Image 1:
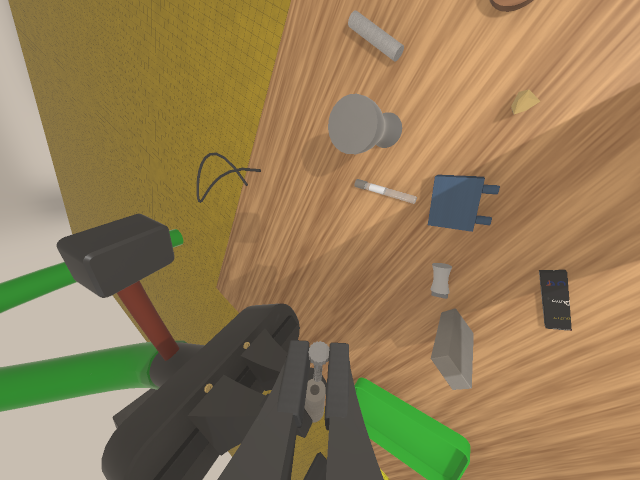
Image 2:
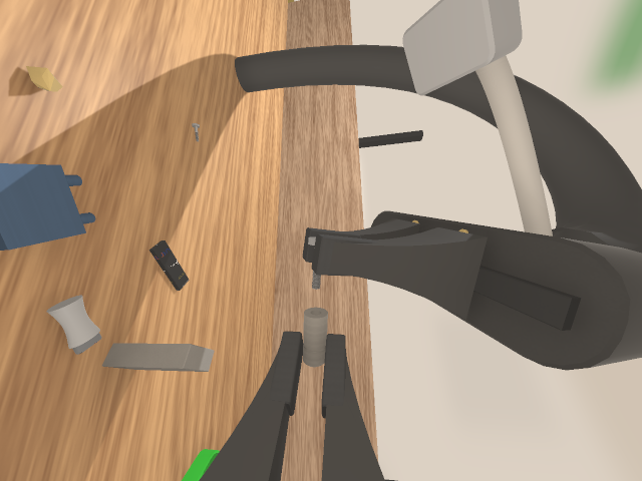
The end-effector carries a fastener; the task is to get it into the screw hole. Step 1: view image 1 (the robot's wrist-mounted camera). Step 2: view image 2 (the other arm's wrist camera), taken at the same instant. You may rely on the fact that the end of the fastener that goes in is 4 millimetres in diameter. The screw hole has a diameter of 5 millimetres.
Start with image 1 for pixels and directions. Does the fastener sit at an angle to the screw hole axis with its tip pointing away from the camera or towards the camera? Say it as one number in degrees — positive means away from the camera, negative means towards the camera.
2
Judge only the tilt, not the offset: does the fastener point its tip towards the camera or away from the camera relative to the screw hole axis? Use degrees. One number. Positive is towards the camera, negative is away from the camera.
-2
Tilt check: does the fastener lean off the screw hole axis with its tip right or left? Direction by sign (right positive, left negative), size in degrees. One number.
0
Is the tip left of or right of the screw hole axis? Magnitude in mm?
right, 1 mm
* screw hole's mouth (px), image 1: (314, 389)
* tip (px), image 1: (317, 378)
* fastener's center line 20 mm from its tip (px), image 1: (319, 355)
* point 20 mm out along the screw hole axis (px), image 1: (315, 368)
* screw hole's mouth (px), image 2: (316, 312)
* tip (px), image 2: (315, 288)
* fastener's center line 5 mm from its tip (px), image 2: (316, 277)
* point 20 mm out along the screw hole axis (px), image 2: (317, 270)
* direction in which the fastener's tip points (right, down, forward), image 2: [-0.07, 0.99, 0.10]
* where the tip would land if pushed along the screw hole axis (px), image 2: (315, 311)
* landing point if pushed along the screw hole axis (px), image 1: (317, 389)
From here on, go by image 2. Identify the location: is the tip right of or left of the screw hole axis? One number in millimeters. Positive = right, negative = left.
0
